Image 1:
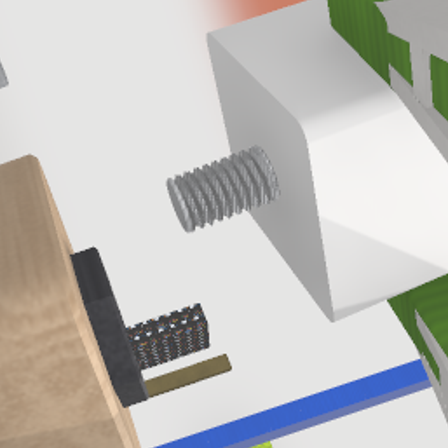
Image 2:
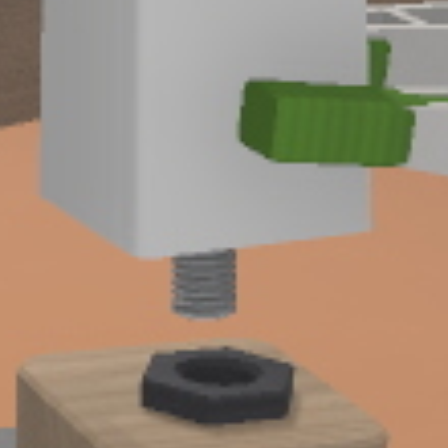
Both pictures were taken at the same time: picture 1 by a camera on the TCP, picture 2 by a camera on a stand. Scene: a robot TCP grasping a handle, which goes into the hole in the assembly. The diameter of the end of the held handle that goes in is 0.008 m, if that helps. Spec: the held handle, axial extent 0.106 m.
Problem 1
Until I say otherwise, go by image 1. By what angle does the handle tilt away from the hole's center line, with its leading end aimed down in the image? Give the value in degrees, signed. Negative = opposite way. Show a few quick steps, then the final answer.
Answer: Leading end at [176, 206]
30 mm back along its center line: [392, 125]
If it were straight, that would be at [397, 129]
The difference has a component of 5.9 px up in the image
At about 7.72 px/mm, that's 5.9 / 7.72 = 0.8 mm
Its tail end leans asin(0.8 / 30) = 2° that way, so its leading end points down in the image
Answer: +2

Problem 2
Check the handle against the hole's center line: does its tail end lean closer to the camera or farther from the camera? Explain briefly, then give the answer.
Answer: Leading end at [176, 206]
30 mm back along its center line: [392, 125]
If it were straight, that would be at [397, 129]
The difference has a component of 3.2 px farther from the camera
At about 2.94 px/mm, that's 3.2 / 2.94 = 1.1 mm
Its tail end leans asin(1.1 / 30) = 2° that way, so its leading end points closer to the camera
Answer: farther
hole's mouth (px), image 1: [123, 322]
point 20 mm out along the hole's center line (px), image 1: [270, 272]
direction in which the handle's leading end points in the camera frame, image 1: [-0.94, 0.35, 0.01]
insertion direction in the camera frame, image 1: [-0.94, 0.33, 0.05]
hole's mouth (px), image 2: [219, 371]
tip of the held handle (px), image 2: [203, 310]
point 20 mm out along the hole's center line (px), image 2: [226, 219]
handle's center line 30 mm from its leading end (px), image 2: [203, 65]
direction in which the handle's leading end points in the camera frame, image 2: [-0.06, 0.92, 0.38]
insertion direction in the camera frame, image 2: [-0.09, 0.93, 0.36]
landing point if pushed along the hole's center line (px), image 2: [200, 401]
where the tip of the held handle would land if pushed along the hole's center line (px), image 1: [92, 235]

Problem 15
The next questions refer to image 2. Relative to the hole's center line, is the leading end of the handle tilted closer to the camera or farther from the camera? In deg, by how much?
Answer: farther, 1°
